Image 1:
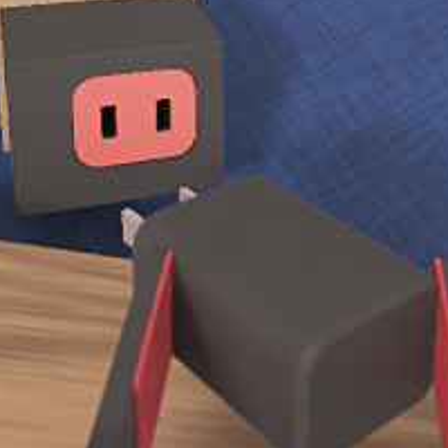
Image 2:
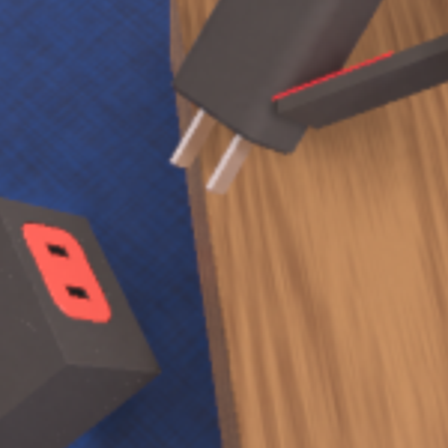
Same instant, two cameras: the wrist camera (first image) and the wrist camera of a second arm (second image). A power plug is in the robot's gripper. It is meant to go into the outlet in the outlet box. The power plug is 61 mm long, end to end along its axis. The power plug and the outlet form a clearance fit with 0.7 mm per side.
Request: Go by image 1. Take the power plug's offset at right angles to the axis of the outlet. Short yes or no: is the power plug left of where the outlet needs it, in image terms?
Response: Yes

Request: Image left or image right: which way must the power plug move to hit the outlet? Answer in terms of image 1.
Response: Image right

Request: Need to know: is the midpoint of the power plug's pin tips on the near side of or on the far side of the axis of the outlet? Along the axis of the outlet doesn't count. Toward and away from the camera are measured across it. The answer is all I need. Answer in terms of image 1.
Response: near side

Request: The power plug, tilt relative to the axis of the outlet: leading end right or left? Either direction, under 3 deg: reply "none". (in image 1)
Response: left

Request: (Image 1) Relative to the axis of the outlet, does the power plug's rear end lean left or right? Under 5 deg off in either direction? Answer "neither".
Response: right

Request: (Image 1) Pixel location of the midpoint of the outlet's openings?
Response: x=136, y=118

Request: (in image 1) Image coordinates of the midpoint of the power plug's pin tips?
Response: x=154, y=212

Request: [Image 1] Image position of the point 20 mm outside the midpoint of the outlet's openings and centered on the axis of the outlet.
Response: x=151, y=157

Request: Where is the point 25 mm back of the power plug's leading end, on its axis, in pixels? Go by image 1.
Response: x=231, y=268

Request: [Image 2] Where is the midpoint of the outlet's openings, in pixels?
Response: x=67, y=271

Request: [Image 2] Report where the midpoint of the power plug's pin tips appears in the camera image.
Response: x=196, y=178

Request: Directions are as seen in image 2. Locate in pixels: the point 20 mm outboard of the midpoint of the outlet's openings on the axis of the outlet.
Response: x=123, y=224

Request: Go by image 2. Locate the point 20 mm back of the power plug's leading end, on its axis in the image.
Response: x=237, y=107

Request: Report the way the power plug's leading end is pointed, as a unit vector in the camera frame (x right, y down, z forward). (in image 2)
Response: [-0.49, 0.87, 0.08]

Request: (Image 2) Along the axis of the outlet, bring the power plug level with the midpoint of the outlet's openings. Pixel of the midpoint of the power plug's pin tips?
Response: x=72, y=282

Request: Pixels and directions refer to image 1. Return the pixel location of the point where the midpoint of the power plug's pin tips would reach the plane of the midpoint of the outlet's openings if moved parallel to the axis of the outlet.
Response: x=120, y=119
